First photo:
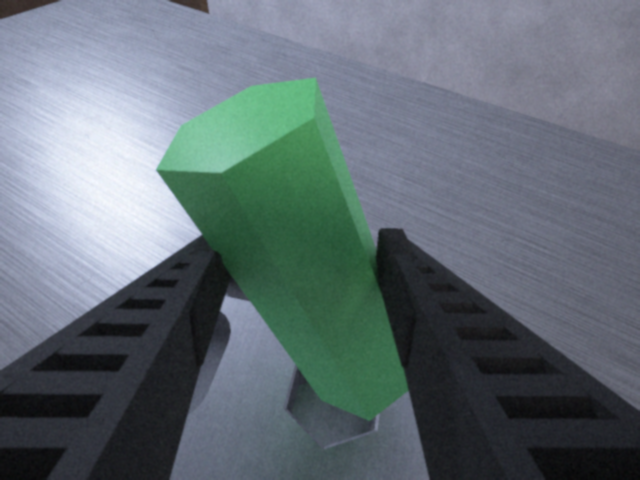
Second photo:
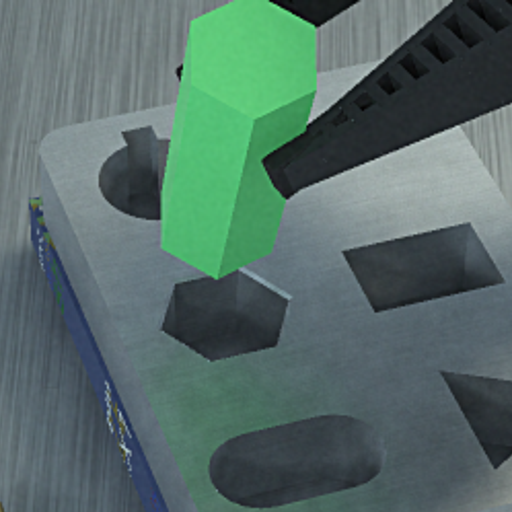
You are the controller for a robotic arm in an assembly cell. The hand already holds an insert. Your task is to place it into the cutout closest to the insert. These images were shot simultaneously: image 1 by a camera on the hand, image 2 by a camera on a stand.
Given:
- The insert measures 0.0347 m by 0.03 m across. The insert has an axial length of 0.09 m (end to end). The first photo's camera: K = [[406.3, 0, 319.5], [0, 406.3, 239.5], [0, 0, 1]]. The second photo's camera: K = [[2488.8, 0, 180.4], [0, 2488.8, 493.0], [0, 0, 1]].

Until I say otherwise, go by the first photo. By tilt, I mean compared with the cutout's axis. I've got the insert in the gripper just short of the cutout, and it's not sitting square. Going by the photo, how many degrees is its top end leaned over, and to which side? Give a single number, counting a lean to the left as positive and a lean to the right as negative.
23°

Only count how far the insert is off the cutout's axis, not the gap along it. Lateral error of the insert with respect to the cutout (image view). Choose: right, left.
Right

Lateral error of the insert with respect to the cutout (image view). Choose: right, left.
Right

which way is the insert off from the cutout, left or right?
right

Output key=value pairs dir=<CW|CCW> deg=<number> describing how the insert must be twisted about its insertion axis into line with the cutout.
dir=CW deg=13
